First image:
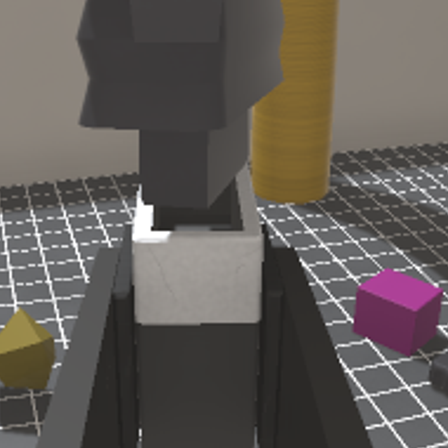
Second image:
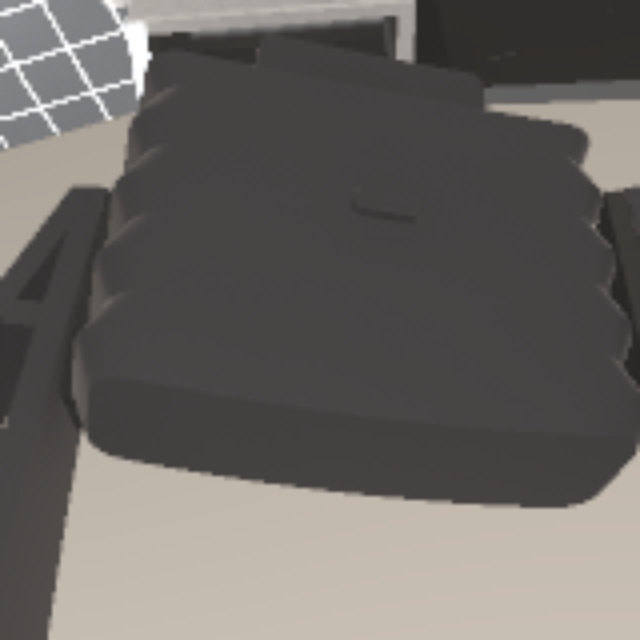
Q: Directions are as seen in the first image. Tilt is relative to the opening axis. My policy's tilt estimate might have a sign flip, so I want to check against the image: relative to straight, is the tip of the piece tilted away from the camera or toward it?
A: The tip is tilted toward the camera.
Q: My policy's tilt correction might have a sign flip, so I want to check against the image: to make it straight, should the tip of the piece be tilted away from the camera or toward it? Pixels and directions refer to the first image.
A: The tip should be tilted away from the camera.
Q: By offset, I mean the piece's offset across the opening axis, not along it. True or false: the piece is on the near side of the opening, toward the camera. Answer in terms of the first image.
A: True
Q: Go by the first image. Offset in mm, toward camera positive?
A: 9.6 mm
